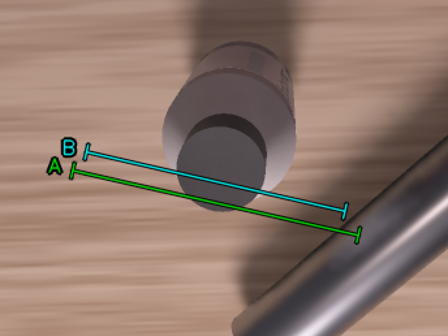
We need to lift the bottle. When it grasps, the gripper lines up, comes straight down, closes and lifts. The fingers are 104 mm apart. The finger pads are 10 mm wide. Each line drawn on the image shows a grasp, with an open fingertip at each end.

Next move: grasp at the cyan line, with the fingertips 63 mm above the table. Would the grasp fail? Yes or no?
Yes
